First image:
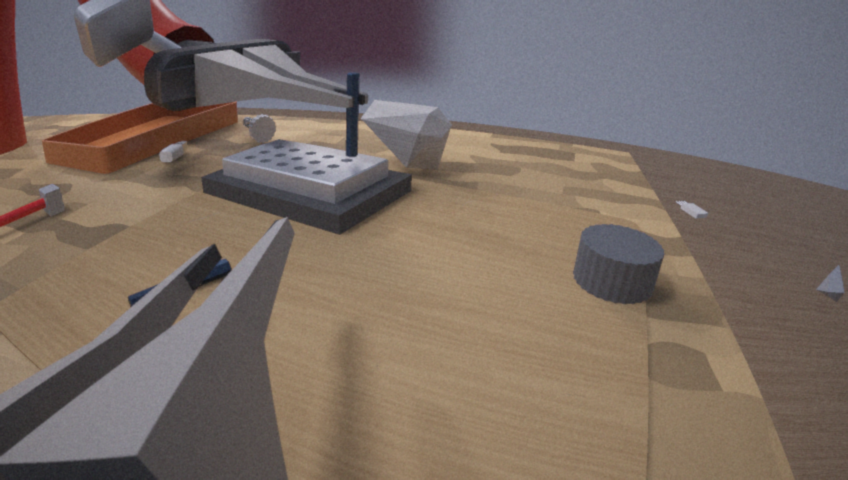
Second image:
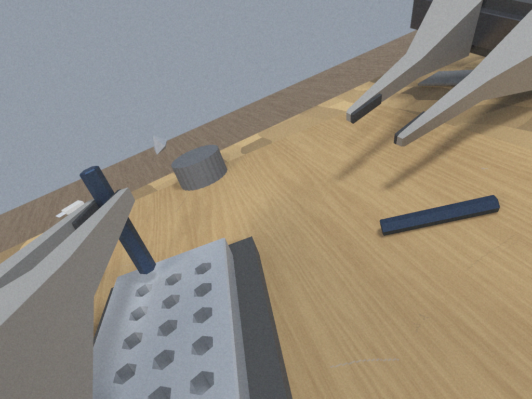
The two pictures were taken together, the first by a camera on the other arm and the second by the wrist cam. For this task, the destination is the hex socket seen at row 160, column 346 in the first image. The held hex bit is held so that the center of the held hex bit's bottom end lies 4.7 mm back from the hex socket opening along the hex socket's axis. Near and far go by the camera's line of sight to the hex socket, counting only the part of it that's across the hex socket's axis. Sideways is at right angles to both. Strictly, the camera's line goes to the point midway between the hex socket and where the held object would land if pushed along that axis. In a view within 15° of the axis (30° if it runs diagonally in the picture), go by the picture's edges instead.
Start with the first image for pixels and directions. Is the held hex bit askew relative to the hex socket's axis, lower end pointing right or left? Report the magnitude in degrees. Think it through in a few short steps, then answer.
Lower end at [351, 156]
30 mm back along its center line: [352, 105]
If it were straight, that would be at [351, 105]
The difference has a component of 1.0 px right
At about 1.78 px/mm, that's 1.0 / 1.78 = 0.6 mm
Its back end leans asin(0.6 / 30) = 1° that way, so its lower end points left
Answer: left, 1 degree
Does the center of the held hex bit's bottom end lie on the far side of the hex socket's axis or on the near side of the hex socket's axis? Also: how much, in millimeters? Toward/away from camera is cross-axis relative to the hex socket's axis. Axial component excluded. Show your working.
The first image: lower end at [351, 156], hex socket at [346, 160]
The second image: lower end at [148, 269], hex socket at [143, 290]
Let g be the gap along the axis, d the offset away from the first image's camera, and s the offset to the right in the first image
s ≈ 3.0 mm
In the first image it looks 2.5 mm out along the axis: 0.95 g + 0.3 d = 2.5
In the second image it looks 5.8 mm across the axis (right is positive): -0.98 d - 0.21 s = 5.8
Solving: g = 4.7 mm, d = -6.6 mm
Answer: near side, 6.6 mm
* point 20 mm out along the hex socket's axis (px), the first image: [346, 127]
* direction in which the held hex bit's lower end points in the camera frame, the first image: [-0.06, 0.89, 0.44]
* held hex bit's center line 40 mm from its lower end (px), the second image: [100, 188]
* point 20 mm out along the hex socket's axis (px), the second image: [120, 252]
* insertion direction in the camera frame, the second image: [0.32, 0.84, 0.44]
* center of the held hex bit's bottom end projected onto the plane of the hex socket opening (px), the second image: [153, 278]
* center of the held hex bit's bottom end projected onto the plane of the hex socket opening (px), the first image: [351, 163]
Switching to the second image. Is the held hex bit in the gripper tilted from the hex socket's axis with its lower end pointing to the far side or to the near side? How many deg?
near side, 1 degree
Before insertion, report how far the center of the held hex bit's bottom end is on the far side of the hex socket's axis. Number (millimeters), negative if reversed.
4.5
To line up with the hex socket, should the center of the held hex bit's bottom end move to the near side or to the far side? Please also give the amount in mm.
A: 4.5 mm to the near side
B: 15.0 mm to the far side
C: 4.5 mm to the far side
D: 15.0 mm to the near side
A
